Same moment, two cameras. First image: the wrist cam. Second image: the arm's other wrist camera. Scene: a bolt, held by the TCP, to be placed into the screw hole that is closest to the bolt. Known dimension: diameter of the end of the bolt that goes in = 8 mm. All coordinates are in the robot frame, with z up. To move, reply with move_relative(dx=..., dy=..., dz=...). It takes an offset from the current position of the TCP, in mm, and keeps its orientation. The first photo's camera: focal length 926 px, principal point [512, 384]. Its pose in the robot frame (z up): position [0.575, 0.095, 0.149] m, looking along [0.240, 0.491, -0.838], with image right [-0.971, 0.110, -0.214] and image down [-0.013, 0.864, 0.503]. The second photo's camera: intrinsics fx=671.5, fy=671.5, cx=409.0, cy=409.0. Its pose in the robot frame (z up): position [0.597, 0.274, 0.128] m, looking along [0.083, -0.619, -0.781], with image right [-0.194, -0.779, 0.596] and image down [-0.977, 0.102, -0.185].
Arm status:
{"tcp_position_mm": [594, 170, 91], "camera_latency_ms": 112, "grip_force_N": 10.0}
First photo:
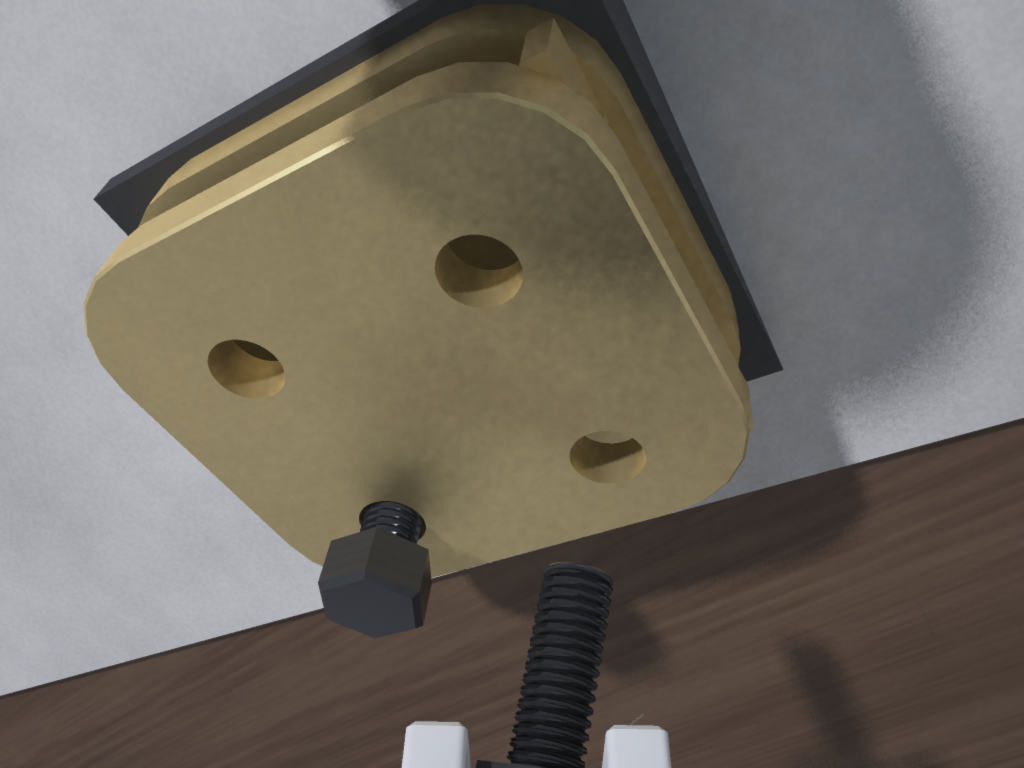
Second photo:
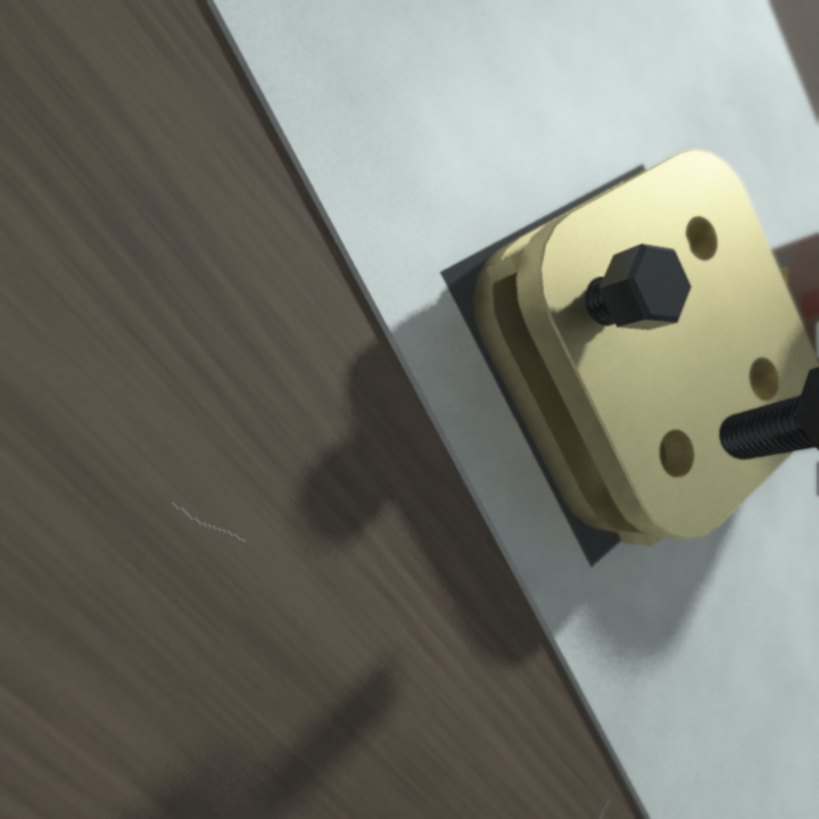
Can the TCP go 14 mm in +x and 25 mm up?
move_relative(dx=14, dy=0, dz=25)
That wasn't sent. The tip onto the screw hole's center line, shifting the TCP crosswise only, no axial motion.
move_relative(dx=-3, dy=-2, dz=0)
